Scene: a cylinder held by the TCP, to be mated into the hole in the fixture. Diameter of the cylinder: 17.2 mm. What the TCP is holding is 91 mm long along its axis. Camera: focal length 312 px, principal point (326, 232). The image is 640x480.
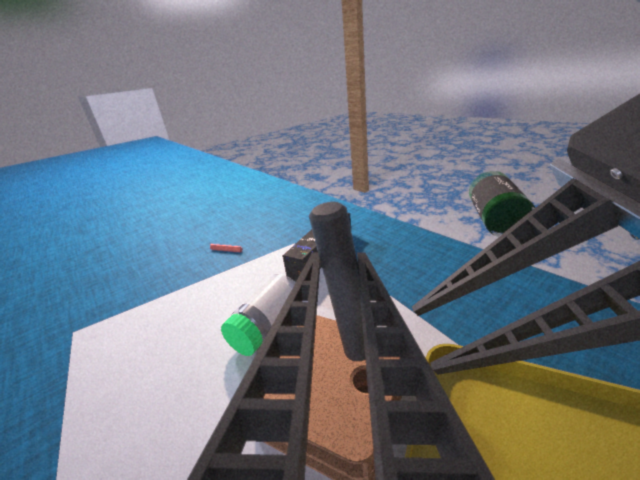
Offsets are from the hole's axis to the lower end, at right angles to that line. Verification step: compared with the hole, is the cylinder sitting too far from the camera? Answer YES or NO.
NO

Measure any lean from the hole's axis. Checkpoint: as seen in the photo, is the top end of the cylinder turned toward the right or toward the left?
left

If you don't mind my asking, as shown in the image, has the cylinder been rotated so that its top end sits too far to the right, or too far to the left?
Its top end sits 6° too far to the left.

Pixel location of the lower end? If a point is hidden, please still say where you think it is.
(359, 351)

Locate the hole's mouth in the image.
(366, 379)

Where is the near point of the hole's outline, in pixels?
(367, 392)

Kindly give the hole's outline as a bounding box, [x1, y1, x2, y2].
[352, 367, 380, 392]

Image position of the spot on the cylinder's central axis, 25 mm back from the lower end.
(352, 319)

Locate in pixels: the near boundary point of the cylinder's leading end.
(359, 360)

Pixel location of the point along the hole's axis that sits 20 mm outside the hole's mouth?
(365, 359)

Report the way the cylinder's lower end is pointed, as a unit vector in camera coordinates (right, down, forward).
[0.21, 0.86, 0.47]

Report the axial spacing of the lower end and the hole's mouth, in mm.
43.7

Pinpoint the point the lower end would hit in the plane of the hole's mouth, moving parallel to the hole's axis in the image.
(362, 398)
